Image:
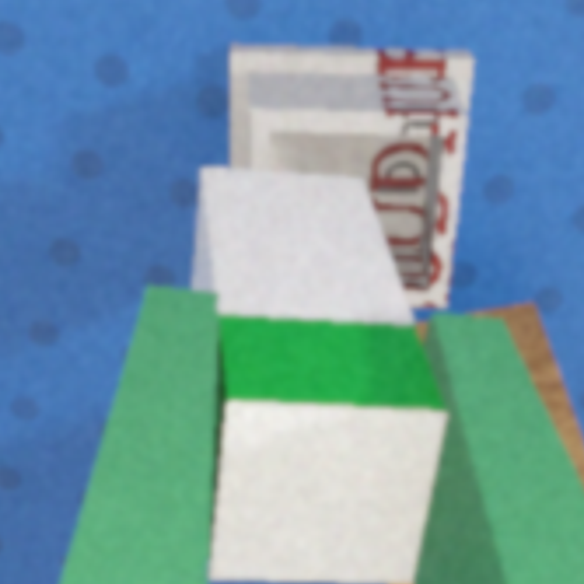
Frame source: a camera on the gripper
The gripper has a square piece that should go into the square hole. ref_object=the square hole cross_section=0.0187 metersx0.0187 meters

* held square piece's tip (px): (274, 246)
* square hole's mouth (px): (352, 214)
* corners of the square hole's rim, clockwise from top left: (268, 130), (445, 135), (429, 292), (265, 288)
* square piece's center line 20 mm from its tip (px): (292, 336)
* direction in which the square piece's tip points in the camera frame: [-0.11, -0.55, 0.83]
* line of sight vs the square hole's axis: 25 degrees
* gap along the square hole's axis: 3.3 mm
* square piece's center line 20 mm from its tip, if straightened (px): (276, 339)
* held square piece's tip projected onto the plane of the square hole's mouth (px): (273, 233)
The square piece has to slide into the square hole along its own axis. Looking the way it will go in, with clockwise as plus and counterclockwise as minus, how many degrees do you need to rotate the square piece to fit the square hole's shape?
-5°
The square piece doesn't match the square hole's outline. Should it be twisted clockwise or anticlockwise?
anticlockwise
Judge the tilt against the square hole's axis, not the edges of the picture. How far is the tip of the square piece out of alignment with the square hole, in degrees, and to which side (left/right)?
4 degrees, left
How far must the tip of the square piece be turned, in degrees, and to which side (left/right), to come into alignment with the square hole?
4 degrees, right
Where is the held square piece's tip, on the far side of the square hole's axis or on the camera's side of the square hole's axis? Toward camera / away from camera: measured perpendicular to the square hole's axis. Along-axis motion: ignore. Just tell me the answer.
far side
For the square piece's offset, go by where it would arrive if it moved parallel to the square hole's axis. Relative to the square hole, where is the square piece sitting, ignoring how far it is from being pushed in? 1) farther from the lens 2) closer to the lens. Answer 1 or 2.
1
